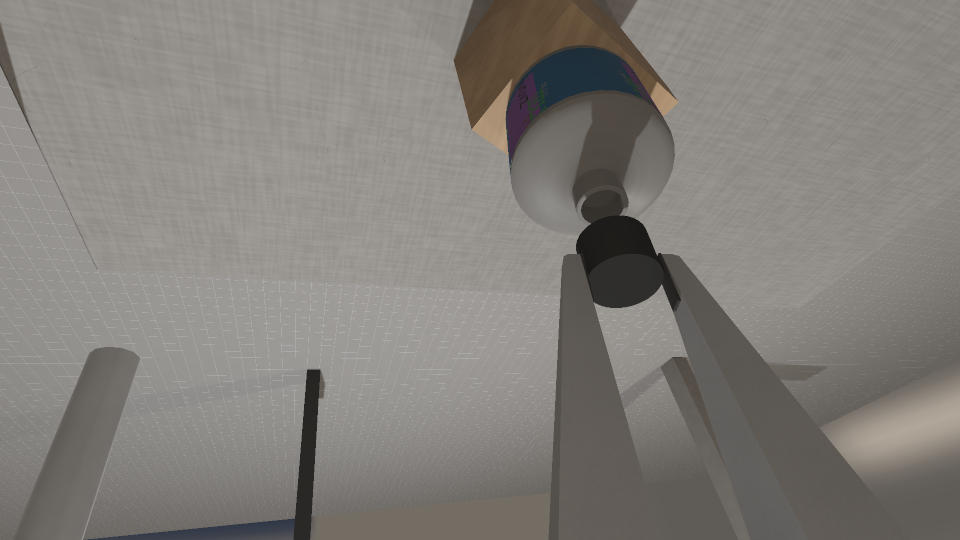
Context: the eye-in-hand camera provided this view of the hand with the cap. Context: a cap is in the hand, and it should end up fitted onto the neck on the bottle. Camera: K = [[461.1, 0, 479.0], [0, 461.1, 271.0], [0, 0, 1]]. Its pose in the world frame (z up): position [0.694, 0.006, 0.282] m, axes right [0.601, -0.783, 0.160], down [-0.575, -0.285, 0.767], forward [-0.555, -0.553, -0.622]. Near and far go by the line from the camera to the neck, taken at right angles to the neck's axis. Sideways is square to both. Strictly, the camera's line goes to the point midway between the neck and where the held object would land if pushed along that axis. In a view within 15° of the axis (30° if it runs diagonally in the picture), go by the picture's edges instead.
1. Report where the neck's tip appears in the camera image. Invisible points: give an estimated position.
[602, 207]

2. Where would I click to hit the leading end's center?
[611, 243]

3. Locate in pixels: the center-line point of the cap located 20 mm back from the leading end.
[623, 281]

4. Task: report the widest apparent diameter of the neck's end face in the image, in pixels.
52 px

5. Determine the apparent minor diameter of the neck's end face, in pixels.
39 px

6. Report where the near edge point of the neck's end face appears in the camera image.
[596, 188]

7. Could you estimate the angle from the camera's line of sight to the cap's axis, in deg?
43.0°

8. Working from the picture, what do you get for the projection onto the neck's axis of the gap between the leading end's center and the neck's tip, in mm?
16.2 mm

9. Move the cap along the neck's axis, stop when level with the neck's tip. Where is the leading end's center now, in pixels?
[602, 216]

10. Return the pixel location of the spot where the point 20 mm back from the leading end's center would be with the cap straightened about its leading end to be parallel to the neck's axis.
[623, 281]

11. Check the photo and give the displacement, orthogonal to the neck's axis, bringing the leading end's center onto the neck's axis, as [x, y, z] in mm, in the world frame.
[2.8, 3.1, -0.6]

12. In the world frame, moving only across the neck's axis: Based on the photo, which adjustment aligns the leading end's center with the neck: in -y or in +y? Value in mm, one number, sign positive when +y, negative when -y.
3.1

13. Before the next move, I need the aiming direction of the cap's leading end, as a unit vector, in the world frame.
[0.00, -0.20, -0.98]

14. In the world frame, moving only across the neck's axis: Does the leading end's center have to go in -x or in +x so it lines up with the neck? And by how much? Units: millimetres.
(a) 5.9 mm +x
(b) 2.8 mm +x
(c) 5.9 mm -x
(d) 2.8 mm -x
b

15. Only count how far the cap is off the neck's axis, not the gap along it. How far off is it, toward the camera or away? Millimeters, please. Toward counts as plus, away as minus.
-4.1 mm

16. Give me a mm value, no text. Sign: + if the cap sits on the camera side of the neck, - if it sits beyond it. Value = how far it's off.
-4.1

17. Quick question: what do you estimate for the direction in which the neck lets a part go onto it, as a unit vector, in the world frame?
[0.00, -0.20, -0.98]

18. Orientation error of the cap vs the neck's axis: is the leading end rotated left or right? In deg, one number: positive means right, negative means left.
0.0
